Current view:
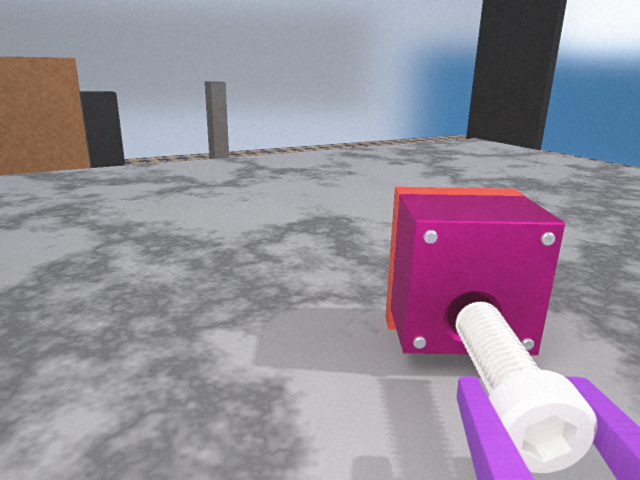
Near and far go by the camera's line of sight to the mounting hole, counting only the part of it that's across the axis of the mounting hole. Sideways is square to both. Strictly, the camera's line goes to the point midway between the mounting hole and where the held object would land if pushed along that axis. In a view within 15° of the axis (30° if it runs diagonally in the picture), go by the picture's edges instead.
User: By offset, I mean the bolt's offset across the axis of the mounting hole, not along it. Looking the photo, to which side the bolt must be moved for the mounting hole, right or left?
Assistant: Left
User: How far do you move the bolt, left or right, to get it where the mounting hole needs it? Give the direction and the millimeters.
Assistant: 1 mm left
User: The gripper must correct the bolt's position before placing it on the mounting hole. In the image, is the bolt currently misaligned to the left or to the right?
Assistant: To the right
